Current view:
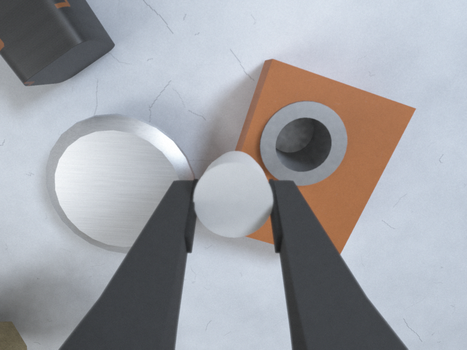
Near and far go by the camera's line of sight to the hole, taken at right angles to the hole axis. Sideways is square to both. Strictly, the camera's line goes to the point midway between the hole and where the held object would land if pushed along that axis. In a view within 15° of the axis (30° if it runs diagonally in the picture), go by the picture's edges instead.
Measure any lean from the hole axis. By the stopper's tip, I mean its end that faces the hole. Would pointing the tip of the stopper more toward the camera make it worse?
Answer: No

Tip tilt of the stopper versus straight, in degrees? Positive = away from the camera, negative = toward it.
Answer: +4.4°

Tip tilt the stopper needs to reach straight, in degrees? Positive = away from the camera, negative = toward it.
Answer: -4.4°

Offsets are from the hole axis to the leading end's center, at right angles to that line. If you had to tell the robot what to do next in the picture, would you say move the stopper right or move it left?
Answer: I'd say move it right.

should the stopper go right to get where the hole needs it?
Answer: yes

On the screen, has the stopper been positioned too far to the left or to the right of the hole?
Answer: It has been positioned too far to the left.
